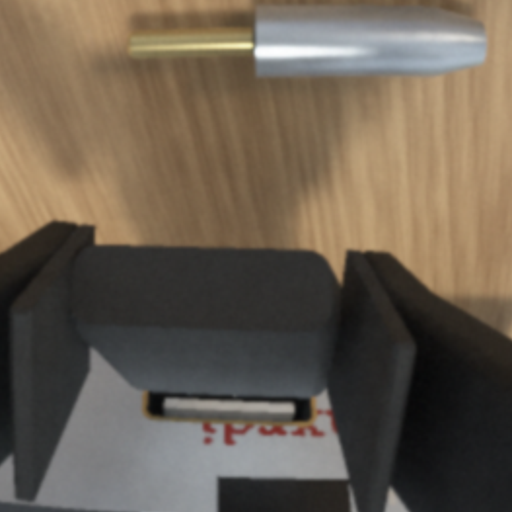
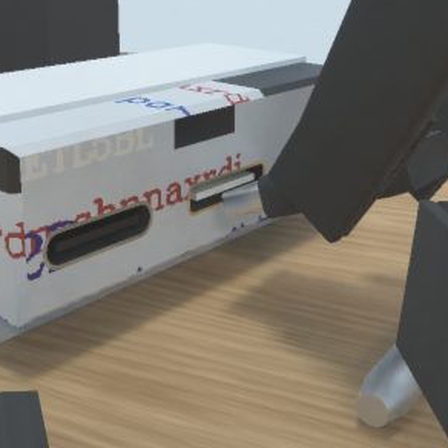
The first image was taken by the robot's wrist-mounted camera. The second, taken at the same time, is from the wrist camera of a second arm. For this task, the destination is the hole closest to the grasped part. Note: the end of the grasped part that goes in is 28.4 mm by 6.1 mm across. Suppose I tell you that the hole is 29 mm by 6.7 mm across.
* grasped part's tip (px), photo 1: (233, 377)
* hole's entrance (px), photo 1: (229, 403)
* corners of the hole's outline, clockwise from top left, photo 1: (148, 383), (310, 390), (312, 422), (145, 416)
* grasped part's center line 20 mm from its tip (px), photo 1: (222, 348)
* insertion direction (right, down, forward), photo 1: [-0.13, 0.71, 0.70]
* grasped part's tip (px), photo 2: (254, 194)
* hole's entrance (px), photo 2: (228, 187)
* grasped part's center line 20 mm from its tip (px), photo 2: (323, 180)
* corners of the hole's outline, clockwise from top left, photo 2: (190, 188), (263, 162), (262, 186), (190, 214)
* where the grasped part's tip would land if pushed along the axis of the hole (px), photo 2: (228, 187)
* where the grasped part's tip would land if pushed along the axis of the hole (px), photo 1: (229, 403)
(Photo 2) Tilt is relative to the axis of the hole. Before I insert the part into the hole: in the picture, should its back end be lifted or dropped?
Dropped
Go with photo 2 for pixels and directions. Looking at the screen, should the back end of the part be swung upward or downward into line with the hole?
downward
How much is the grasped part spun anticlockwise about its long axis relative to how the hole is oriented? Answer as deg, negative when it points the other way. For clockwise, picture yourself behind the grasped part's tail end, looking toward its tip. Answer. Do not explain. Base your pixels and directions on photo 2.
-3
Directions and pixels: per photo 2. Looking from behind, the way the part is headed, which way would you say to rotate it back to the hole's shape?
Counterclockwise.
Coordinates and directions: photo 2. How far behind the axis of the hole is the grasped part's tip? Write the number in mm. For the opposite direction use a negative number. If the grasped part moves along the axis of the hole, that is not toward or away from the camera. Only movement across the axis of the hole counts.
0.0
